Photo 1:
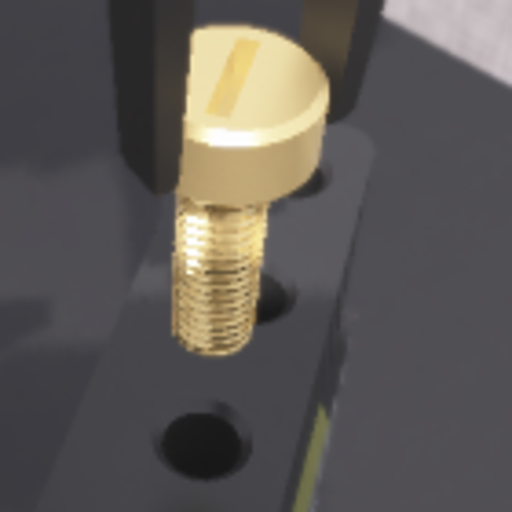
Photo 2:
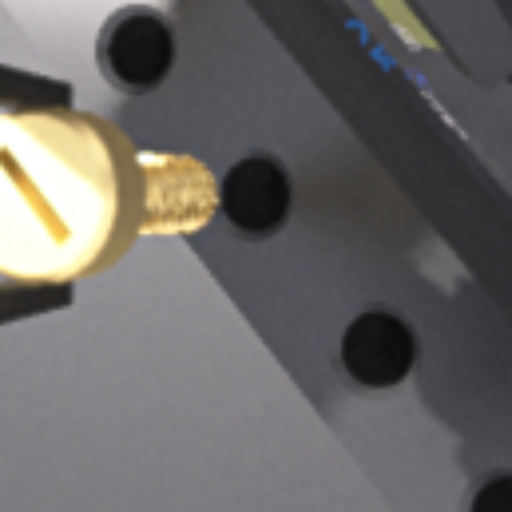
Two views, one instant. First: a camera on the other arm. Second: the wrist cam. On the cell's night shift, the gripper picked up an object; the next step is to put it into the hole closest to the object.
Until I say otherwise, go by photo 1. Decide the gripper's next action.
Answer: It's lined up and straight, so guide it straight in.
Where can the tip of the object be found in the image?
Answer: (211, 327)
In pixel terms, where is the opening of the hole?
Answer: (202, 438)
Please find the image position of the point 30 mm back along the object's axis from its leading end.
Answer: (228, 138)
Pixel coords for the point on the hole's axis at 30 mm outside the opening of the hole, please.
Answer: (215, 287)
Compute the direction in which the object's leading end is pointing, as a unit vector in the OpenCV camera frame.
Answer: [0.02, 0.72, 0.70]
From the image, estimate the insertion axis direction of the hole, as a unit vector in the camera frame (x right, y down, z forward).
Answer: [0.02, 0.72, 0.70]
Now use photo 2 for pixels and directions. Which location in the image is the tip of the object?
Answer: (183, 194)
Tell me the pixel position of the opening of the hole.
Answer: (250, 194)
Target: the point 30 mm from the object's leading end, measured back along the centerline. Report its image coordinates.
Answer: (69, 194)
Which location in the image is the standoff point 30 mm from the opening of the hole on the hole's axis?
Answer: (158, 194)
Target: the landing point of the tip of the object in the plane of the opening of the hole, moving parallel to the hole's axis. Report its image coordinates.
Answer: (251, 194)
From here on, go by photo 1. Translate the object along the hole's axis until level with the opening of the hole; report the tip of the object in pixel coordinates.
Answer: (201, 438)
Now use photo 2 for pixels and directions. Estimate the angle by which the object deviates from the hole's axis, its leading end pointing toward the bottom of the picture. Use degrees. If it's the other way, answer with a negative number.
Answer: 0.0
